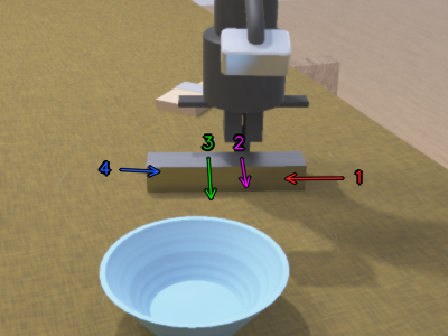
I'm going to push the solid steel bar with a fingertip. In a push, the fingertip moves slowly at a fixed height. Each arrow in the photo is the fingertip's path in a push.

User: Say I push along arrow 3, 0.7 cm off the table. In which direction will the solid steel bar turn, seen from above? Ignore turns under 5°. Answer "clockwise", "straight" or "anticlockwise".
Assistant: anticlockwise
